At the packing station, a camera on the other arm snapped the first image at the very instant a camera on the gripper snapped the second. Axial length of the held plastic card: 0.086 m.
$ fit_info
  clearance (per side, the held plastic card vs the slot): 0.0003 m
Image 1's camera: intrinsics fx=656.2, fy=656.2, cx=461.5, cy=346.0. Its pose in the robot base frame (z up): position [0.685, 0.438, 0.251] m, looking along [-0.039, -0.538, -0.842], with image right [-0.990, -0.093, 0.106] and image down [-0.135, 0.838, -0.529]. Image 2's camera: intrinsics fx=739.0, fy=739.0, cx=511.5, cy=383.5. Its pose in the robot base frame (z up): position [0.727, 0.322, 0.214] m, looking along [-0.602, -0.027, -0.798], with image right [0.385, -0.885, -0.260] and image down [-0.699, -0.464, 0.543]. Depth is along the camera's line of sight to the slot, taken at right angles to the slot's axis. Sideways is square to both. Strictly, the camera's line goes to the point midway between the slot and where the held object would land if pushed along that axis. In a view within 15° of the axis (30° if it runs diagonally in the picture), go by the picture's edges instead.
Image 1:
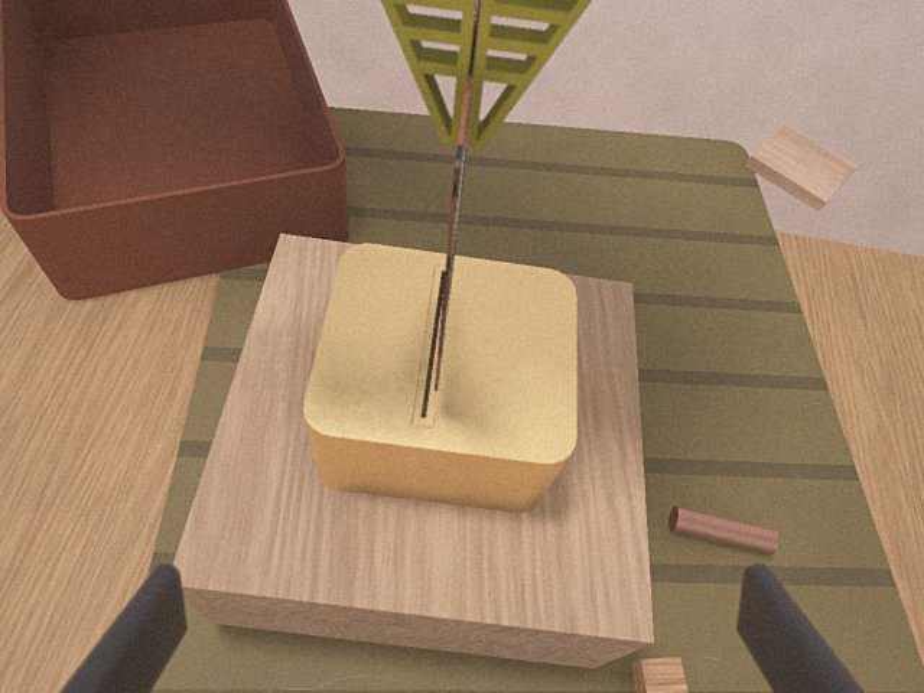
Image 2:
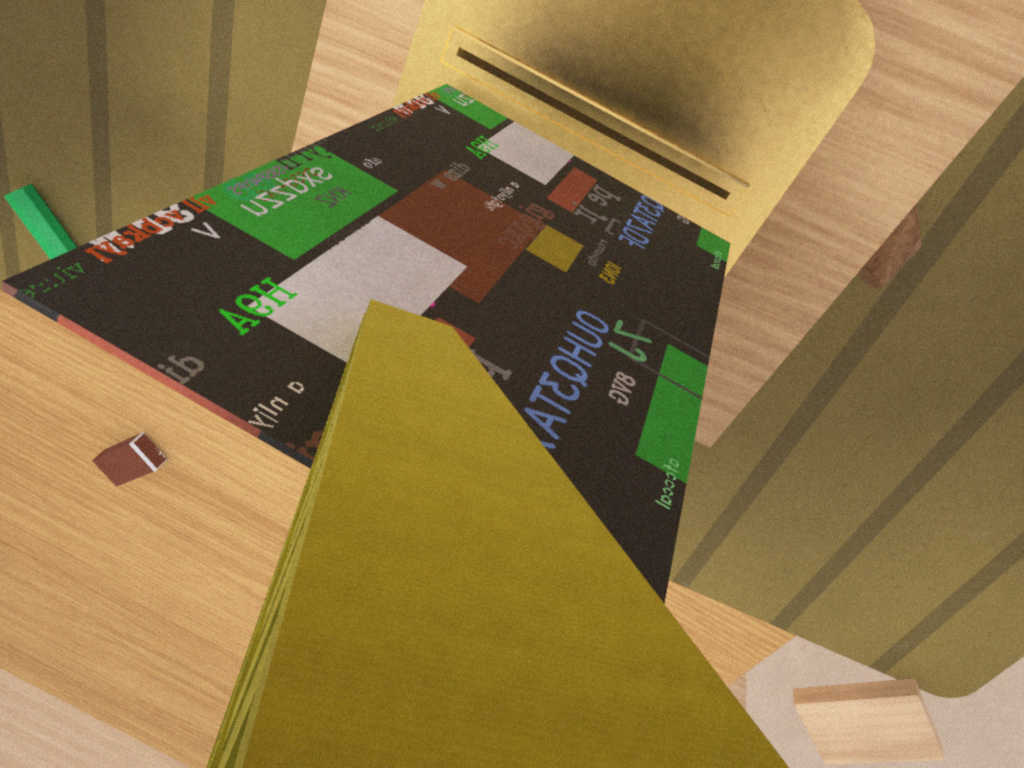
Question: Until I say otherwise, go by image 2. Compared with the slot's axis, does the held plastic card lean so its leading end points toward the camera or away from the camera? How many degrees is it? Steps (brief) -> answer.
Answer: Leading end at (587, 165)
50 mm back along its center line: (487, 280)
If it were straight, that would be at (507, 301)
The difference has a component of 7.5 px toward the camera
At about 7.69 px/mm, that's 7.5 / 7.69 = 1.0 mm
Its back end leans asin(1.0 / 50) = 1° that way, so its leading end points away from the camera
So: Away, 1 degree

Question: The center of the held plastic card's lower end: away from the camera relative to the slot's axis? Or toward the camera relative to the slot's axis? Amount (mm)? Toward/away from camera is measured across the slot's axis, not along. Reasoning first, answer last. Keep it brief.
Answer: Image 2: leading end at (587, 165), slot at (593, 124)
Image 1: leading end at (446, 309), slot at (434, 338)
Let g be the gap along the axis, d the offset away from image 2's camera, and s the offset to the right in image 2
s ≈ 2.7 mm
In image 2 it looks 5.8 mm out along the axis: 0.3 g + 0.95 d - 0.03 s = 5.8
In image 1 it looks 9.1 mm out along the axis: 0.54 g - 0.08 d + 0.84 s = 9.1
Solving: g = 13.0 mm, d = 2.1 mm
So: Away, 2.1 mm

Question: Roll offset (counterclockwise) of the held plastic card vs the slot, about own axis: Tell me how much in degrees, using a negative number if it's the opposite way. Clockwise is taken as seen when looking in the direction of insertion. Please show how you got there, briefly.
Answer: Across its leading end, its midline runs from (453, 89) to (721, 240)
Matched to the slot, that would run from (453, 89) to (721, 240)
So it's rolled about 0°
So: 0

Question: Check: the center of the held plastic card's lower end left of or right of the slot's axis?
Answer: Right

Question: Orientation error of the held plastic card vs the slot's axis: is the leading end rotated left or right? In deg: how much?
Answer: Right, 4 degrees

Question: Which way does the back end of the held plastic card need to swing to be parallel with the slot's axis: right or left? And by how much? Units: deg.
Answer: Right, 4 degrees
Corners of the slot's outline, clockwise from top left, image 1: (441, 271), (445, 272), (426, 415), (421, 415)
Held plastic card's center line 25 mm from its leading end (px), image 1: (451, 258)
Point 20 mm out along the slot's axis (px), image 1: (439, 300)
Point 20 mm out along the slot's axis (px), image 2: (571, 157)
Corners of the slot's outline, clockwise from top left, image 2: (463, 49), (726, 190), (722, 198), (460, 57)
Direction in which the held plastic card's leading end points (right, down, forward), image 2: [0.30, -0.50, 0.81]
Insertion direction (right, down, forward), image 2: [0.26, -0.54, 0.80]
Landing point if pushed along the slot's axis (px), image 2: (599, 143)
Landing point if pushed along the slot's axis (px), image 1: (443, 333)
